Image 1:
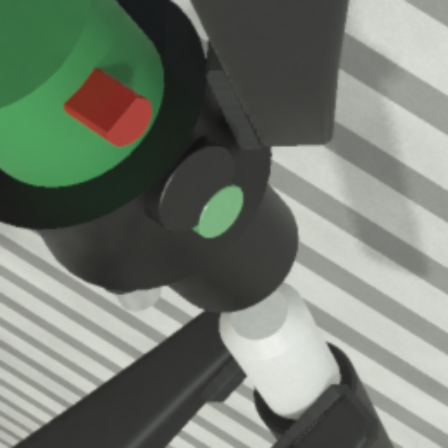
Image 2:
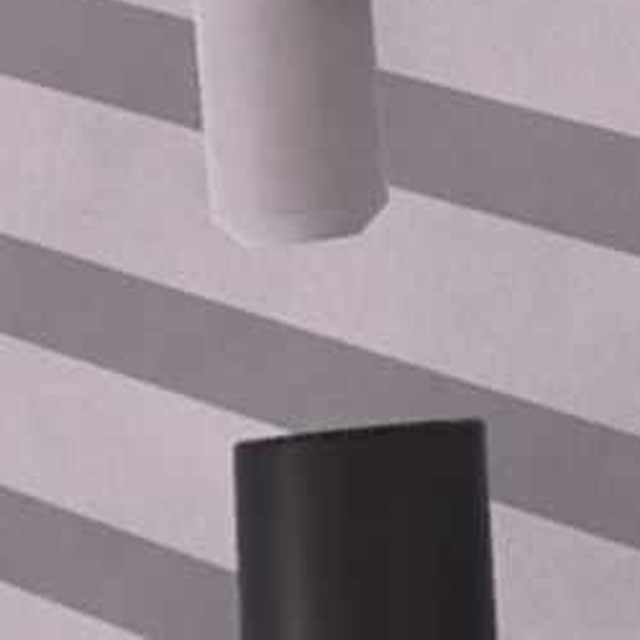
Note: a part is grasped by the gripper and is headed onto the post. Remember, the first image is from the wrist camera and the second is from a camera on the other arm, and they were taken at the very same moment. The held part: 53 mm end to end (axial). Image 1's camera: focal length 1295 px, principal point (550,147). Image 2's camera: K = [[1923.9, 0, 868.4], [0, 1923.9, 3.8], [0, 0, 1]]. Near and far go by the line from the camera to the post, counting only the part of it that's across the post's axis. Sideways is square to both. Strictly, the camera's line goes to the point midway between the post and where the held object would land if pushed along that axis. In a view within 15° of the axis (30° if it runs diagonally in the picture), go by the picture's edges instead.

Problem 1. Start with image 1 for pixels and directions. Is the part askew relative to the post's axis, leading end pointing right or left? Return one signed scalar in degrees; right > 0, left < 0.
8.0

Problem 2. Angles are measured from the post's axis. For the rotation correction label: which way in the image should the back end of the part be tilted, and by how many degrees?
Right, 8.0°

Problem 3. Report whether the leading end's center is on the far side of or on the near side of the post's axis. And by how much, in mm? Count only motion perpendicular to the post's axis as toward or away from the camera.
2.4 mm to the far side

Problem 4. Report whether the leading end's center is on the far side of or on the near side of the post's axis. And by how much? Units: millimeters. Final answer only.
2.4 mm to the far side

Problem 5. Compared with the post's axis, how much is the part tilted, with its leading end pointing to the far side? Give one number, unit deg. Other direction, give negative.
1.2

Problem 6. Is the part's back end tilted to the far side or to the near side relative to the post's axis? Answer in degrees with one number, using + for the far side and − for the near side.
-1.2

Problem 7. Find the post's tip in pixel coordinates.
(259,313)

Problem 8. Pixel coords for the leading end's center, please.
(234,248)

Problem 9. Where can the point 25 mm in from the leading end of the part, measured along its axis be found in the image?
(141,162)

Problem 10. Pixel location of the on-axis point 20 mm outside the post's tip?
(215,242)

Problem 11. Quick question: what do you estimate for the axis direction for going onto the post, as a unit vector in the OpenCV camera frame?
[0.05, 0.51, 0.86]

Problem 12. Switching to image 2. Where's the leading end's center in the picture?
(361,429)

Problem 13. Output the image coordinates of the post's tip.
(304,239)

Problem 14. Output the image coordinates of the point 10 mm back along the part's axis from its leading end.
(368,587)

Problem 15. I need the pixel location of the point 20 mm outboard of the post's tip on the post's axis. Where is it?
(330,550)

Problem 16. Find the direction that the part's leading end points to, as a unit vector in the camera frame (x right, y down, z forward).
[-0.09, -0.98, 0.17]

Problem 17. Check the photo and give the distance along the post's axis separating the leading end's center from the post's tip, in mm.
12.8

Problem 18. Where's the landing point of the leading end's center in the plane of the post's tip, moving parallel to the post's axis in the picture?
(344,233)

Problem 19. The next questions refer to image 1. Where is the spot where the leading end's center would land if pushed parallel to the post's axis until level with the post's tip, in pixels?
(260,292)

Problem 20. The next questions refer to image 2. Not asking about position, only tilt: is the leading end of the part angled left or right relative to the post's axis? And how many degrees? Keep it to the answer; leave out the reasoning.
2.3° right

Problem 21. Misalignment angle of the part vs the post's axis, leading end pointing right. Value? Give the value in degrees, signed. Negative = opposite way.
2.3

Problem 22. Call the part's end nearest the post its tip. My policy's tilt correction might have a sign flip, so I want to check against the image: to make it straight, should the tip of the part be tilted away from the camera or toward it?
The tip should be tilted toward the camera.

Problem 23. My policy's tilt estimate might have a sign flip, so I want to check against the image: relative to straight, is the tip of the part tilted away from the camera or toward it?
The tip is tilted away from the camera.
